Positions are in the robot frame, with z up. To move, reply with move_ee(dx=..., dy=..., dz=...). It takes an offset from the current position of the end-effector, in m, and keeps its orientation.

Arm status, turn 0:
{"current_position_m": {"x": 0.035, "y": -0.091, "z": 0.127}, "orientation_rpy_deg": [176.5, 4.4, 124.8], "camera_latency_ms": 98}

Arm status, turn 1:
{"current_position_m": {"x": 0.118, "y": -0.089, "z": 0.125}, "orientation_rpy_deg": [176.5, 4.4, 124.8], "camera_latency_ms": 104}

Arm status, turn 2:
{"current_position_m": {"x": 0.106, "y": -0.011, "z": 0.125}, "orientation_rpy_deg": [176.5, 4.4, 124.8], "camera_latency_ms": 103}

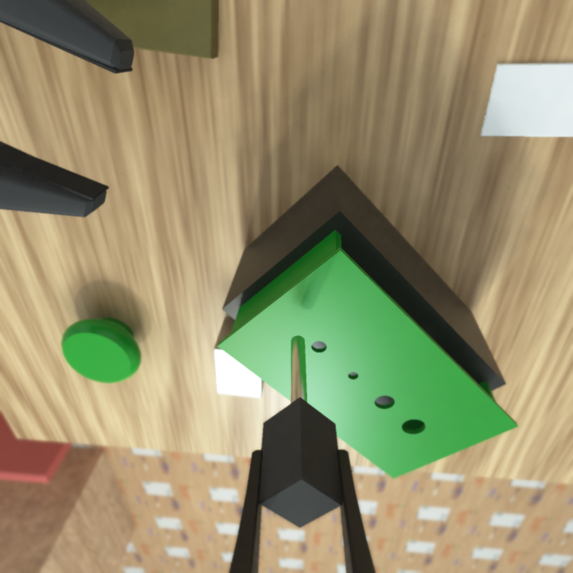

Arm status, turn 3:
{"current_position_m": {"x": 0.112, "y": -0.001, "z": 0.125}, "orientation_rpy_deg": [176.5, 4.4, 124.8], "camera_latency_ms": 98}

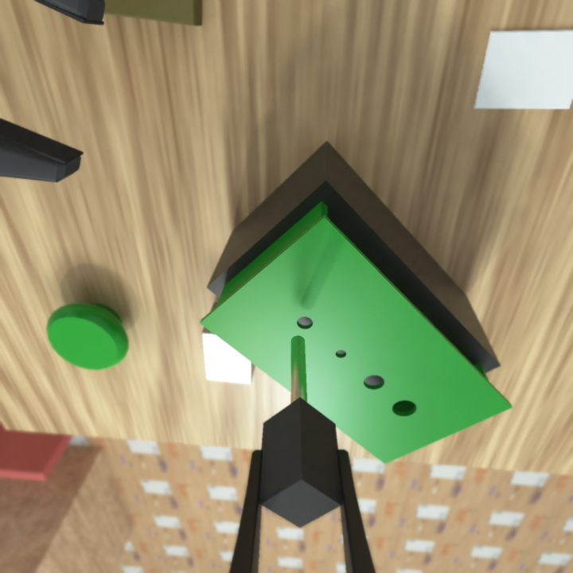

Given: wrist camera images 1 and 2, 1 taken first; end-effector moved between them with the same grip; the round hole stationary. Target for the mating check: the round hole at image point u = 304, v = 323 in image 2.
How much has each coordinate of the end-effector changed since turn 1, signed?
{"x": -0.006, "y": 0.088, "z": 0.000}
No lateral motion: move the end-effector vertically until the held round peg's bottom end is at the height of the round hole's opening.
move_ee(dx=0.000, dy=0.000, dz=-0.009)
